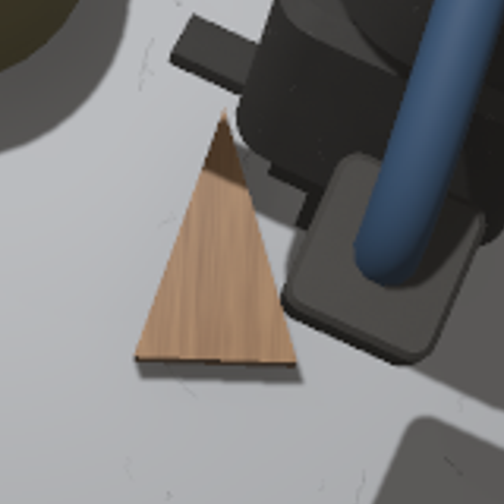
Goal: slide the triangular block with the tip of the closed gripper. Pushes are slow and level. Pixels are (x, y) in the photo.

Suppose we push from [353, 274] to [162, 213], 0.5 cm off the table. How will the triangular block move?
It slides, and turns counterclockwise by about 45° (seen from above).
